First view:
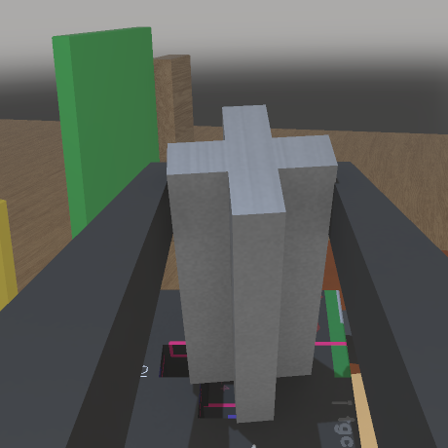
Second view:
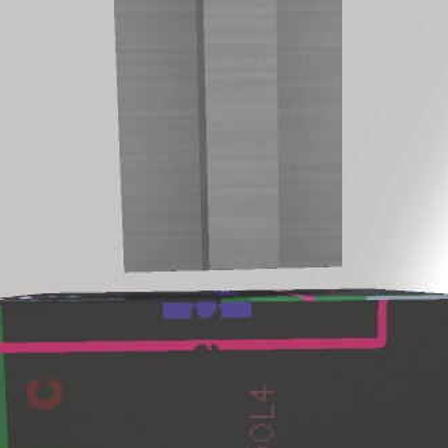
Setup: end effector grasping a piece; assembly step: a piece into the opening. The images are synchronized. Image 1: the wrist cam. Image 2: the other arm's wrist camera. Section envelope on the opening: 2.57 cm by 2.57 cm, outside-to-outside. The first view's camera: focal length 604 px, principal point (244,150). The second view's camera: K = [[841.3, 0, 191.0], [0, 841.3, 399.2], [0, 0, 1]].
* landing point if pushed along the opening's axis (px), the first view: (249,370)
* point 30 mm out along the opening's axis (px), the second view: (246,42)
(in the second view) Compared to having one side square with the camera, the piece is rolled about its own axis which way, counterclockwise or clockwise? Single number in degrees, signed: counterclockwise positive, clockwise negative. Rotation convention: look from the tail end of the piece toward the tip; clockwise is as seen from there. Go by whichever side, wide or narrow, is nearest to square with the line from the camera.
7
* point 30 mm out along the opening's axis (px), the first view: (214,270)
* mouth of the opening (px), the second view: (248,292)
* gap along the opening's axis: 3 mm
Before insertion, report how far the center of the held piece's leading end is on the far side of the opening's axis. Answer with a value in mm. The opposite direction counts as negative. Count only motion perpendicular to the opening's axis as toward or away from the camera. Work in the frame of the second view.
-7
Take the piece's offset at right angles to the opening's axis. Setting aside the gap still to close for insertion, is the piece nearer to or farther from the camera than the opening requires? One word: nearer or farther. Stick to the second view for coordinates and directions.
nearer
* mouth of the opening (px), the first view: (219,360)
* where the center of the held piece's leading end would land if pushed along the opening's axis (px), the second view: (230,293)
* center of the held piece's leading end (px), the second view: (230,269)
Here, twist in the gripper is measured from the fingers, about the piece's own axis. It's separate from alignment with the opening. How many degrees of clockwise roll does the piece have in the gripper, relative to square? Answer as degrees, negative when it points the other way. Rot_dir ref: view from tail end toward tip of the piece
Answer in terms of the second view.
-5
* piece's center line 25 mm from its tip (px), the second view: (226,47)
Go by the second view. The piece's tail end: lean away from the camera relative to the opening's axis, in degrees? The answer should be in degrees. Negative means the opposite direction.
0
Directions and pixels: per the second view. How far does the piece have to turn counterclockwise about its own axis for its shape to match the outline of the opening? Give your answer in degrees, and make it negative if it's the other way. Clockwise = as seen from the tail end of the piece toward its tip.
-5
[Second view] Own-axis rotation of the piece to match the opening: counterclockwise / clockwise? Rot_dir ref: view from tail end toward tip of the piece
clockwise
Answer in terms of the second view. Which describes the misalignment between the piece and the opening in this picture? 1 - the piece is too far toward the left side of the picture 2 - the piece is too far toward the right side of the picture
1
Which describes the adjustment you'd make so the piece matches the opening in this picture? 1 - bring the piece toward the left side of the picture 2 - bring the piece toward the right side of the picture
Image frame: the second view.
2
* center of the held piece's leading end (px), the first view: (249,363)
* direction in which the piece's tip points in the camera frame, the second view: [0.03, 0.99, 0.15]
